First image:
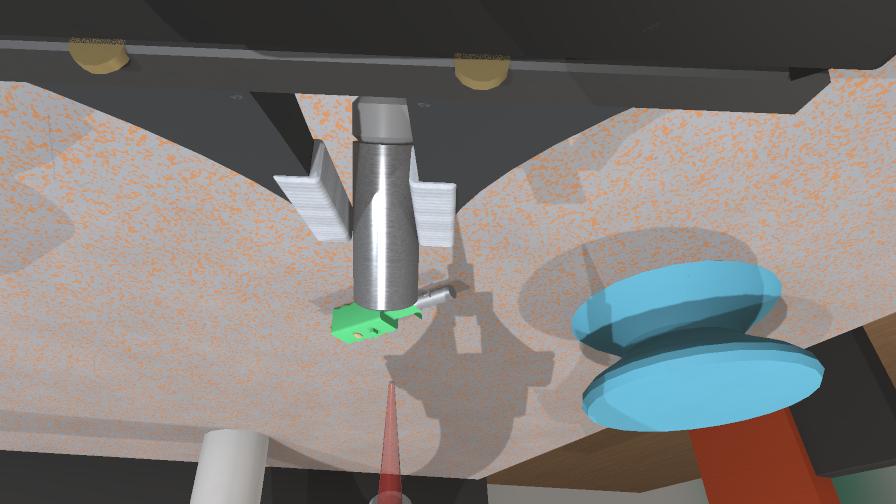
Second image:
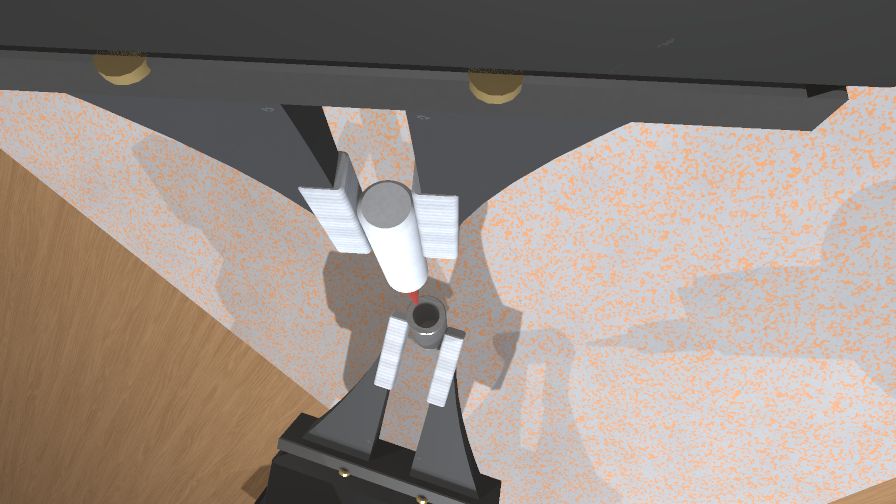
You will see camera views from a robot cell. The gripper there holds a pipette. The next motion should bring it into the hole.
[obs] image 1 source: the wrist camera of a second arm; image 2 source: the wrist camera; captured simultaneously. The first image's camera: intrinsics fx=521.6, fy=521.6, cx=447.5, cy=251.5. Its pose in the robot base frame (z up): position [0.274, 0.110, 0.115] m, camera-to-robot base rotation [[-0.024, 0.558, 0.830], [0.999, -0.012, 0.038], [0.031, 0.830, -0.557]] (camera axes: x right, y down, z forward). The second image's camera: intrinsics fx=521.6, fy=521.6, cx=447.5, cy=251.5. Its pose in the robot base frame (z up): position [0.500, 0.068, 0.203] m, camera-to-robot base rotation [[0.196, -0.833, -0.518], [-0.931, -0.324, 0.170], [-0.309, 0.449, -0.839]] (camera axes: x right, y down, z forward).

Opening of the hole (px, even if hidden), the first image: (385, 300)
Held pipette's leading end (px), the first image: (391, 382)
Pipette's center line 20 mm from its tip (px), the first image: (390, 454)
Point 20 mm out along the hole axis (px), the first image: (385, 377)
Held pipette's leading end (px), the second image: (416, 303)
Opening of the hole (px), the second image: (426, 314)
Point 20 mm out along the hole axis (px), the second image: (422, 301)
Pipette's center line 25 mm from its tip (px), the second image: (410, 282)
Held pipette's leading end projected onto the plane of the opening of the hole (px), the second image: (420, 316)
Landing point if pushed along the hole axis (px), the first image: (392, 302)

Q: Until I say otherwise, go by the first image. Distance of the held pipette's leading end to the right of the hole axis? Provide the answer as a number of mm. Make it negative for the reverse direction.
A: 1.6

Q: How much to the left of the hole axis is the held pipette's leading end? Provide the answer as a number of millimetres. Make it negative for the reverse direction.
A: -1.6

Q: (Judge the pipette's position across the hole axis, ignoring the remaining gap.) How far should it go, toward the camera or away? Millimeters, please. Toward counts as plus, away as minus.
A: -1.3 mm

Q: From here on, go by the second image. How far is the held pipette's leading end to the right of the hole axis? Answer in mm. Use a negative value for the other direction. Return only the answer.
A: -2.0
